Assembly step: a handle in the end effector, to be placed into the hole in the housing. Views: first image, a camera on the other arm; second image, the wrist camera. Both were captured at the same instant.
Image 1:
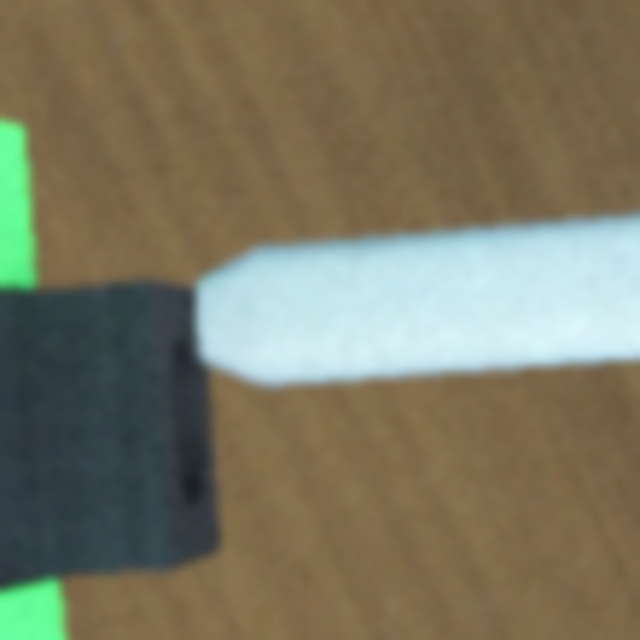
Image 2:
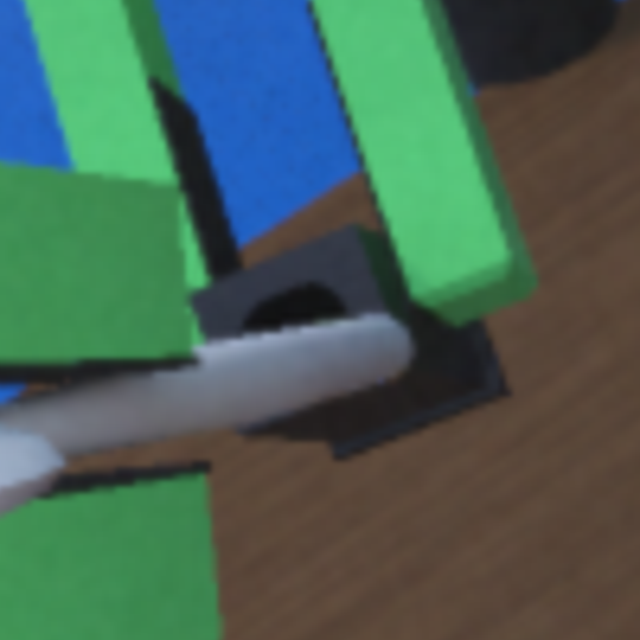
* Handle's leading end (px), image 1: (201, 321)
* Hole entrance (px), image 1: (187, 423)
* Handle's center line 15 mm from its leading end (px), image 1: (430, 302)
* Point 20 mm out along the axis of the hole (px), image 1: (503, 397)
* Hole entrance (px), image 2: (294, 330)
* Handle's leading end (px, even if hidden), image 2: (373, 348)
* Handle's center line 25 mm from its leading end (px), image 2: (303, 365)
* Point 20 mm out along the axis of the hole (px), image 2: (224, 313)
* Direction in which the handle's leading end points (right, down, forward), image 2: [0.29, -0.12, 0.95]
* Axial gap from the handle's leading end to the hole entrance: 0.4 mm
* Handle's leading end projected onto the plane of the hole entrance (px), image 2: (374, 348)
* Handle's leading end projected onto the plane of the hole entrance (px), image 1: (195, 321)
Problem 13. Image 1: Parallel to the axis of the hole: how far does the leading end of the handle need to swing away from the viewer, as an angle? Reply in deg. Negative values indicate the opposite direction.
+7.0
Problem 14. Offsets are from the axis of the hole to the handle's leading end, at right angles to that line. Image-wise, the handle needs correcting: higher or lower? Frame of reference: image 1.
Lower
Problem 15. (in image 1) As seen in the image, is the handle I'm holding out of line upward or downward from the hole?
upward
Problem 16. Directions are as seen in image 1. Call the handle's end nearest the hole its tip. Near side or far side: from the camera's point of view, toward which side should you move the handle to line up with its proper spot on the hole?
Near side
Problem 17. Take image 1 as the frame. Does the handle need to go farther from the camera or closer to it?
Closer to the camera, by 4.7 mm.
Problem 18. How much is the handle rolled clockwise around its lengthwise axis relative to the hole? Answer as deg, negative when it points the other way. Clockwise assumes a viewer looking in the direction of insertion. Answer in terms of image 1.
+16.2
